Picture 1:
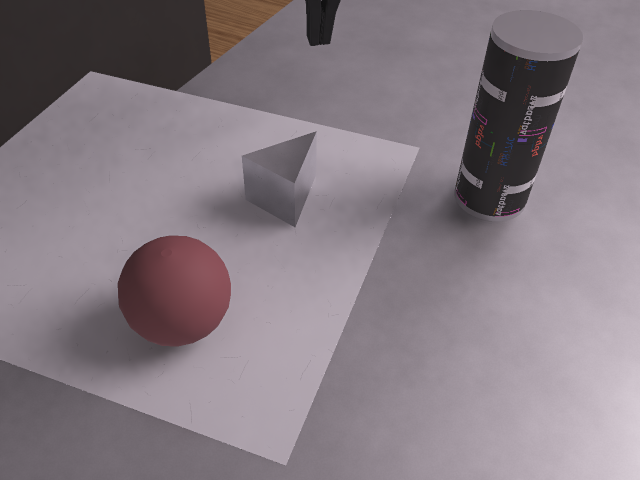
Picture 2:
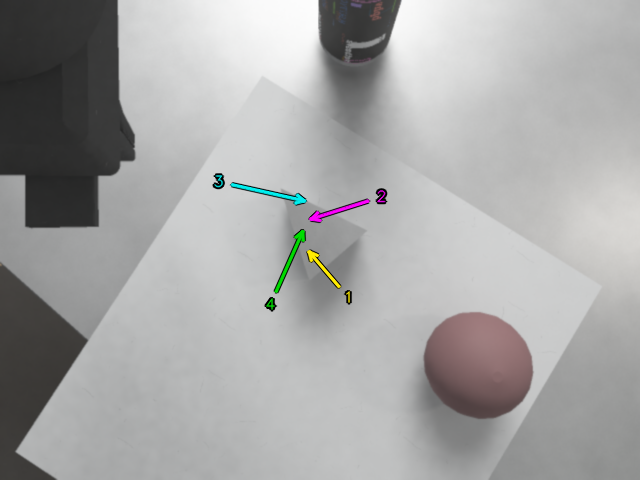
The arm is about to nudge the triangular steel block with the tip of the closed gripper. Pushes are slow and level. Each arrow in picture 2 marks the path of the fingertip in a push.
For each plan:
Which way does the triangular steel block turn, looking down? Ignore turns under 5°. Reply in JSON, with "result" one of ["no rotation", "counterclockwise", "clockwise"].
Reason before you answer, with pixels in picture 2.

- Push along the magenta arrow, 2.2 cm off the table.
Center of mass: (319, 235)
Path: (367, 201) to (311, 219)
Looking along the push, its line passes 1.2 cm right of the center of mass.
Pushing on the right turns it counterclockwise.
Answer: {"result": "counterclockwise"}
